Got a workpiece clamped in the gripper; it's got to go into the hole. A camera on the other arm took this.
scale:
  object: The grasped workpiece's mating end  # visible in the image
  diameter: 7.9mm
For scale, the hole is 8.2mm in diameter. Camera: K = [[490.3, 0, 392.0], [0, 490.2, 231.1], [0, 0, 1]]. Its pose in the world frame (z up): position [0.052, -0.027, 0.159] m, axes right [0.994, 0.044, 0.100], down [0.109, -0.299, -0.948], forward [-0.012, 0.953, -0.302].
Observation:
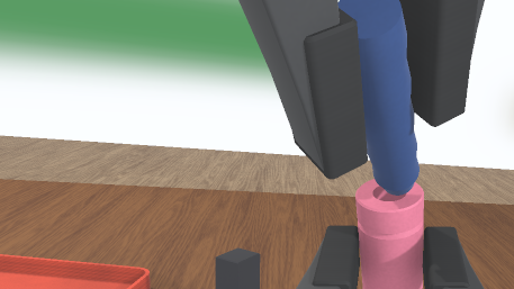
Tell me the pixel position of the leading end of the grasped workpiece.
[398, 181]
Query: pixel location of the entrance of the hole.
[389, 192]
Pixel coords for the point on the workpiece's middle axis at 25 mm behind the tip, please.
[386, 119]
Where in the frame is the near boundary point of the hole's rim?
[389, 201]
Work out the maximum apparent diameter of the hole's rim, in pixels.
34
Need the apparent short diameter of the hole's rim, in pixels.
17
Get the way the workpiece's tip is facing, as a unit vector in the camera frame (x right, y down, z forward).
[0.10, 0.38, 0.92]
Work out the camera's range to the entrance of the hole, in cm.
11.8 cm
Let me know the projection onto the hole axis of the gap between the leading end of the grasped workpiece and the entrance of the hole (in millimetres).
2.5
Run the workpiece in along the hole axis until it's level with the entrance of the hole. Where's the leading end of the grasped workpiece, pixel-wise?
[398, 190]
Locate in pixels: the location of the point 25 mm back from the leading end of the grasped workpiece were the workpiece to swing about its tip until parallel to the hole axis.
[395, 77]
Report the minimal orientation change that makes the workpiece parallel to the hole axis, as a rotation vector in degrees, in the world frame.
[-32, 3, -3]
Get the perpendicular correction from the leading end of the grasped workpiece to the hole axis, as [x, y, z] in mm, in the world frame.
[-2.0, -0.9, -0.5]
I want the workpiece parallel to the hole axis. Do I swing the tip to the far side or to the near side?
Near side
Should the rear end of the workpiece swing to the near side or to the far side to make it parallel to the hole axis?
Far side
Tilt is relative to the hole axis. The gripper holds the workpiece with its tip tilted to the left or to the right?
The tip is tilted to the right.
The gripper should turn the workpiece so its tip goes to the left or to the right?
So the tip goes to the left.
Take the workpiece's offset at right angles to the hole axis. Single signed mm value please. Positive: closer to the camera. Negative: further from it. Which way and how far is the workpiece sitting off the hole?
-0.9
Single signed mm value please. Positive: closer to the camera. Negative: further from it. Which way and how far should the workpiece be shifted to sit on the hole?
0.9
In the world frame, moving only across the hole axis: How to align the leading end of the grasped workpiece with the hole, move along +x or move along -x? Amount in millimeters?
2.0 mm -x
